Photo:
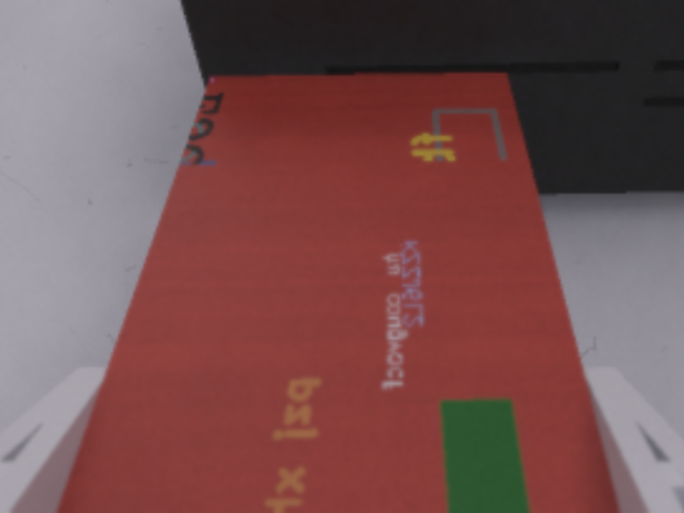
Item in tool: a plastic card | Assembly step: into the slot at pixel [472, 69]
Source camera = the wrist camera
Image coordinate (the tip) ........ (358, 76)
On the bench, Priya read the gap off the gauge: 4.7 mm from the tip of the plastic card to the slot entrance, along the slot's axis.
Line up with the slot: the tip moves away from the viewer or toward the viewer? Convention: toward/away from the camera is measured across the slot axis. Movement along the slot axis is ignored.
Away
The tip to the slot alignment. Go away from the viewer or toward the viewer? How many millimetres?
Away, 5.0 mm
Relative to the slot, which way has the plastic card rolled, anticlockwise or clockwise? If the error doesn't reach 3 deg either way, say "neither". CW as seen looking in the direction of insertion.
neither
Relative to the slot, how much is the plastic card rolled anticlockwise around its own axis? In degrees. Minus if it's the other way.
-1
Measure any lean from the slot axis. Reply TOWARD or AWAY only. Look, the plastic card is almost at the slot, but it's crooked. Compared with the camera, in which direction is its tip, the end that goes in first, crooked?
AWAY
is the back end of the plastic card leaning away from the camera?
no
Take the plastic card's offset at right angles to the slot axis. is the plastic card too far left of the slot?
yes
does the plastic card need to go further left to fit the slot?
no
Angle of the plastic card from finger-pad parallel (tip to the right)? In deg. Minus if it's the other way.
-1
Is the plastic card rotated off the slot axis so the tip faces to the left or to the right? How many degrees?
Left, 1 deg
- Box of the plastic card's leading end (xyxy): [218, 72, 498, 80]
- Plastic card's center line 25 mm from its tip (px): (354, 174)
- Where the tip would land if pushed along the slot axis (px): (359, 56)
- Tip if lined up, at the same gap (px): (474, 89)
